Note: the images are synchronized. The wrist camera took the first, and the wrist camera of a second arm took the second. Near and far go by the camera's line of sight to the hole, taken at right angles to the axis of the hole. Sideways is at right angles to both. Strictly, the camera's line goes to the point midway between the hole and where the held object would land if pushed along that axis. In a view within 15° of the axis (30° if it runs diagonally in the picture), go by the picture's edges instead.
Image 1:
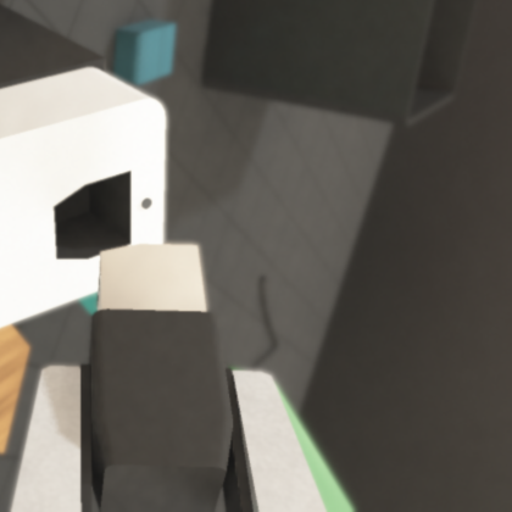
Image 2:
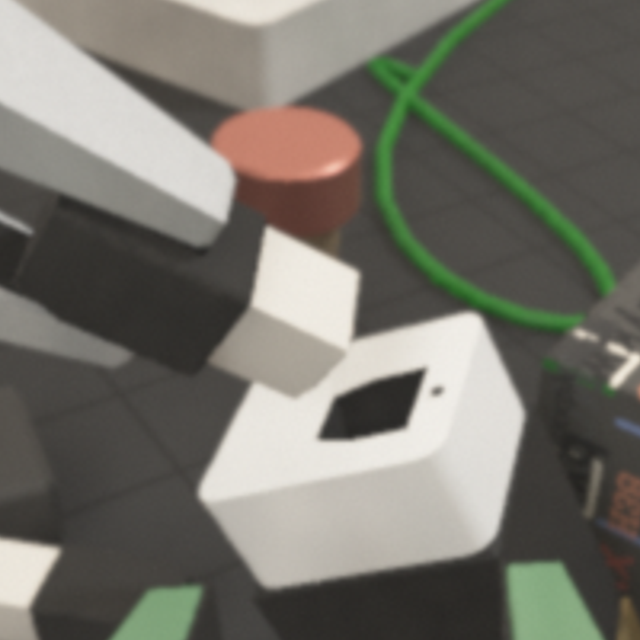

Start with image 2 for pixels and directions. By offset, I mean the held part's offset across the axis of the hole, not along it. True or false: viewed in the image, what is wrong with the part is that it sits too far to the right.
False
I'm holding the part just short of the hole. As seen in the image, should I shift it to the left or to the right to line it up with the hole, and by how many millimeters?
To the right, 0.9 mm
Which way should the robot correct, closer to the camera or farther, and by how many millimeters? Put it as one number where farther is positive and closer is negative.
+3.2 mm
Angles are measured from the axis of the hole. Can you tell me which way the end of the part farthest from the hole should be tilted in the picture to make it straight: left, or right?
Right
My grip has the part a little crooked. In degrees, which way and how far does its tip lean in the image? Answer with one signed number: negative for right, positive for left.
-34°
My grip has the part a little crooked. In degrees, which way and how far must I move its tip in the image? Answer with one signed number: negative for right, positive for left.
34°
